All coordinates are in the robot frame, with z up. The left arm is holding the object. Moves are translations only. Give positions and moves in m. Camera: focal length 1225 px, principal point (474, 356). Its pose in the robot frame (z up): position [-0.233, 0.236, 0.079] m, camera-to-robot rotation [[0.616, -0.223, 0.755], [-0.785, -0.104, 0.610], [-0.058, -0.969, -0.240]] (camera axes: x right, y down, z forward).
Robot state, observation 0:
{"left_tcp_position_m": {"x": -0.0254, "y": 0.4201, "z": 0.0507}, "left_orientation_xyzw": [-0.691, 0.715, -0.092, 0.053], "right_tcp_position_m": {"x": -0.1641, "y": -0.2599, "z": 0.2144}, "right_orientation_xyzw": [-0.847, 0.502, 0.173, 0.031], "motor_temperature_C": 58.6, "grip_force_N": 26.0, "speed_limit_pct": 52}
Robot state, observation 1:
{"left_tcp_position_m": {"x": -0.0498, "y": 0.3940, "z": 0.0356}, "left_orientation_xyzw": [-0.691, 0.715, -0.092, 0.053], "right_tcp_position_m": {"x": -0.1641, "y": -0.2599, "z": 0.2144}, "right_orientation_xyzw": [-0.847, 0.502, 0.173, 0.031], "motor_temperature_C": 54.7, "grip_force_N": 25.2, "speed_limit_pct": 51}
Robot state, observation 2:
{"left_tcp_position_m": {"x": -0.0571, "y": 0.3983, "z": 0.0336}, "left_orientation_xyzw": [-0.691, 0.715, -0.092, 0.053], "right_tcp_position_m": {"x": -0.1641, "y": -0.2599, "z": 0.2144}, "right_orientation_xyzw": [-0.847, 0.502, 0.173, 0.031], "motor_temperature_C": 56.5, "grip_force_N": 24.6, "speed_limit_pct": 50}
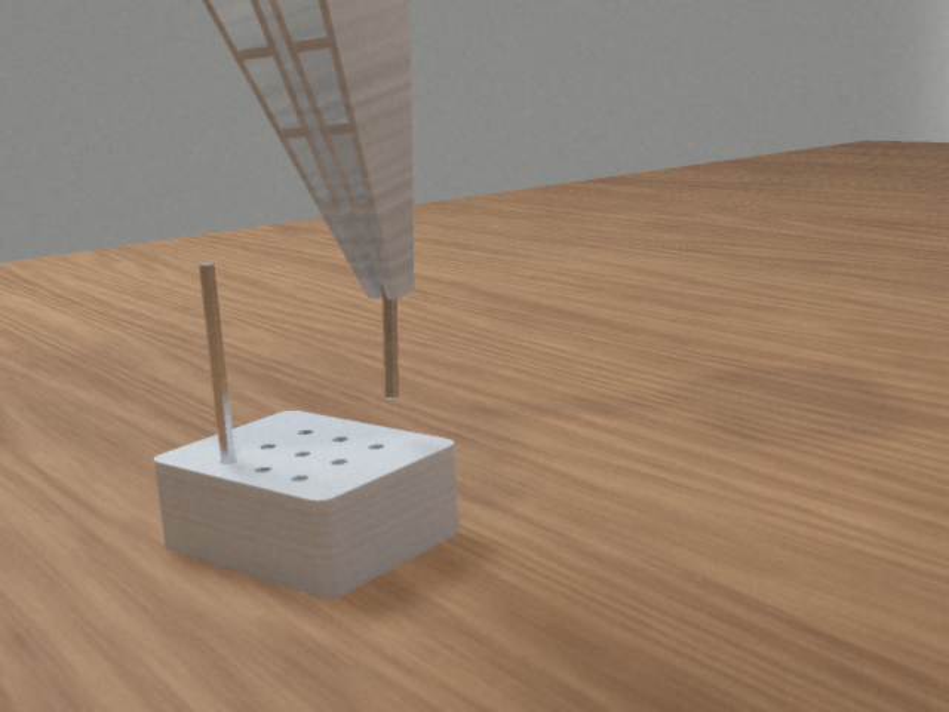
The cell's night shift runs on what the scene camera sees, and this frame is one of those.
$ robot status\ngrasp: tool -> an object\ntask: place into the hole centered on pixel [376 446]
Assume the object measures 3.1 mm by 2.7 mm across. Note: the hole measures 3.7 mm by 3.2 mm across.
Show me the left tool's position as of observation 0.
{"x": -0.0254, "y": 0.4201, "z": 0.0507}

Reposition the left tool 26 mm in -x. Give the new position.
{"x": -0.0831, "y": 0.3983, "z": 0.0336}

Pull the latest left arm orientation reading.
[-0.691, 0.715, -0.092, 0.053]
